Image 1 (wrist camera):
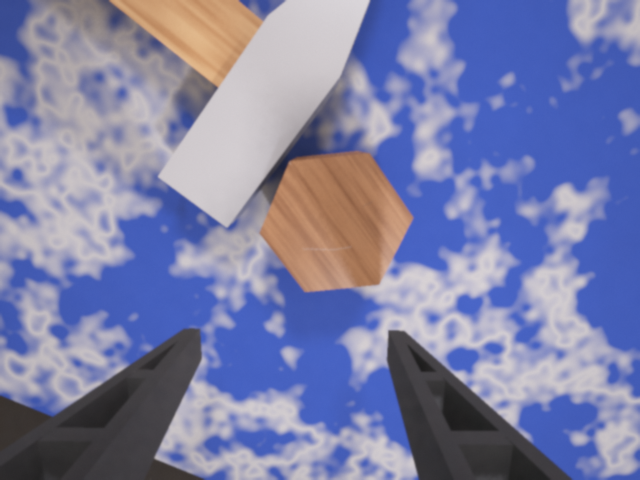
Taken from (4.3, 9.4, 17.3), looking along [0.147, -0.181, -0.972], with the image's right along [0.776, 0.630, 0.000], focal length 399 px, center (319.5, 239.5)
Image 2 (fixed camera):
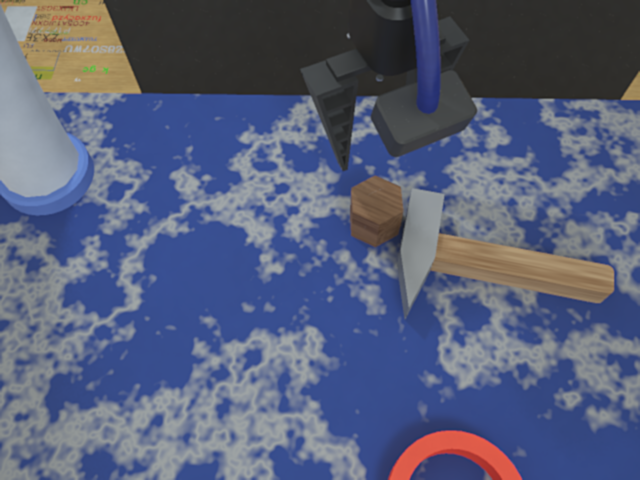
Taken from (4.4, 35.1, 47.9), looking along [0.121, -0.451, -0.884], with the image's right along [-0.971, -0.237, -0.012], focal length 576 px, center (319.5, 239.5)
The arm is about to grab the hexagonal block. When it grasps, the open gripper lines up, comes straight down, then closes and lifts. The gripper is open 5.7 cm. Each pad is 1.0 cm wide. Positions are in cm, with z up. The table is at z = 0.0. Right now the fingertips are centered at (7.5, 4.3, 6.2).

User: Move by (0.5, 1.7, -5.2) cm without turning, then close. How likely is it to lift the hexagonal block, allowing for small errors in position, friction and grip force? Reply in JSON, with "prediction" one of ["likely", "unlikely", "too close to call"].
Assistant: {"prediction": "too close to call"}
